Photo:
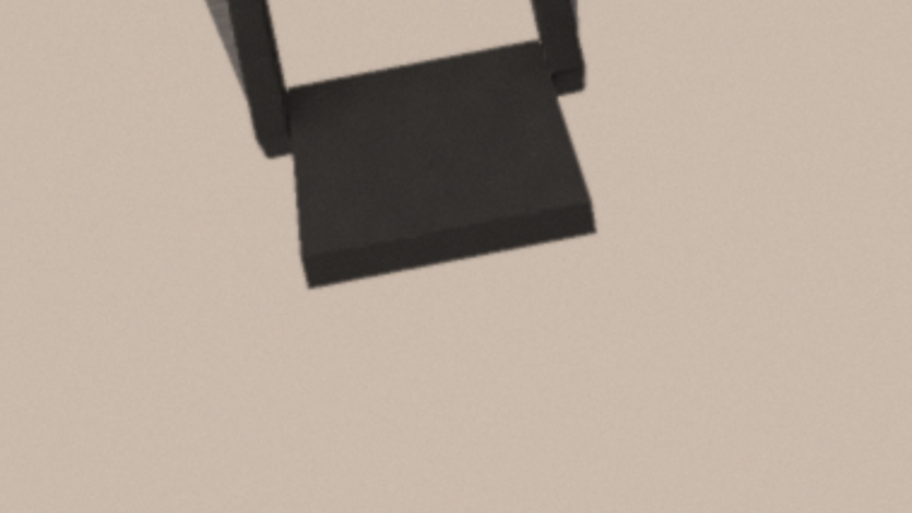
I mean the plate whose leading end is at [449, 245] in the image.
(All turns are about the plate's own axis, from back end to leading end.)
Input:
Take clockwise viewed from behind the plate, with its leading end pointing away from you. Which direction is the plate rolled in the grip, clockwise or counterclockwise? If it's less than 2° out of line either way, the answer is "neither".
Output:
neither

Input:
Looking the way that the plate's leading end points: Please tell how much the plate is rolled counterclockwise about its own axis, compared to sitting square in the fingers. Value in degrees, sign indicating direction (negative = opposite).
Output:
1
